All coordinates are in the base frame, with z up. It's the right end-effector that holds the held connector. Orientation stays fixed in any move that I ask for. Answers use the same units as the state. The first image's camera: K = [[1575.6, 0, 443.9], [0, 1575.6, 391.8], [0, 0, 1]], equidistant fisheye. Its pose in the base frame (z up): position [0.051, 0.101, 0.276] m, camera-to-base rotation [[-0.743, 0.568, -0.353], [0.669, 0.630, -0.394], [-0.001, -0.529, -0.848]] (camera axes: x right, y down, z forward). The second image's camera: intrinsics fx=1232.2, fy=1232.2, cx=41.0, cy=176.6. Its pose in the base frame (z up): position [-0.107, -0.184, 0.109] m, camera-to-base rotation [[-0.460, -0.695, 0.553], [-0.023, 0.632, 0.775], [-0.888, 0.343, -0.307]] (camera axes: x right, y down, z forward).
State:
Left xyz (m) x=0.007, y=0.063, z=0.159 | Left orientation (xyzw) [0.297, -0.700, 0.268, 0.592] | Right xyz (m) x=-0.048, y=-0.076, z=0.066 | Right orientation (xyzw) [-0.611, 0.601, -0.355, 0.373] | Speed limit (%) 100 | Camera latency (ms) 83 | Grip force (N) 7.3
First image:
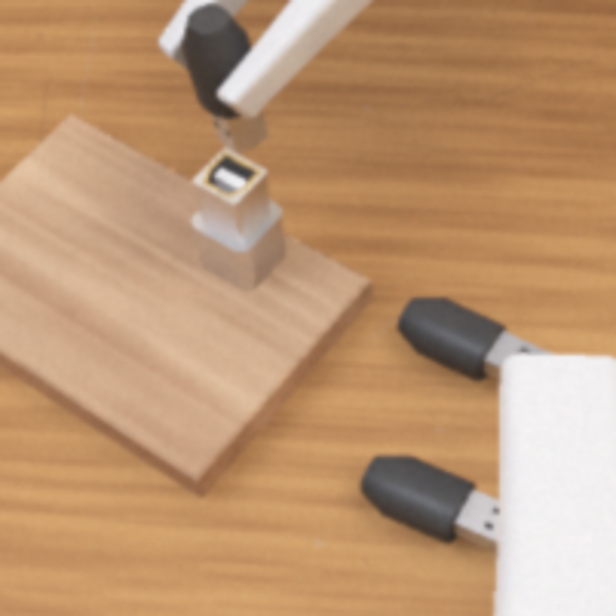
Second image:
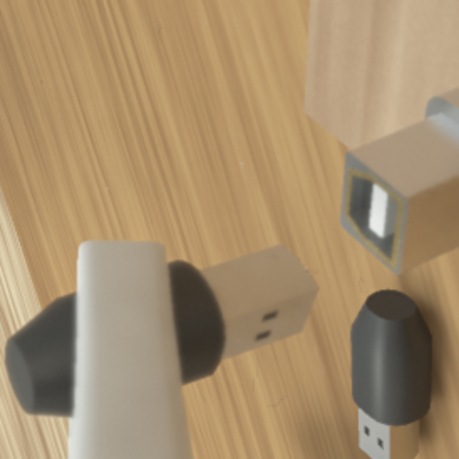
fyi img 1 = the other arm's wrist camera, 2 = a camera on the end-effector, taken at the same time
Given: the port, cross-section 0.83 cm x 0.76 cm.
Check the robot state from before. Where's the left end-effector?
x=0.007, y=0.063, z=0.159

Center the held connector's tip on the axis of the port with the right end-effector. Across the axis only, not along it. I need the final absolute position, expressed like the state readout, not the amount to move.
x=-0.045, y=-0.079, z=0.066
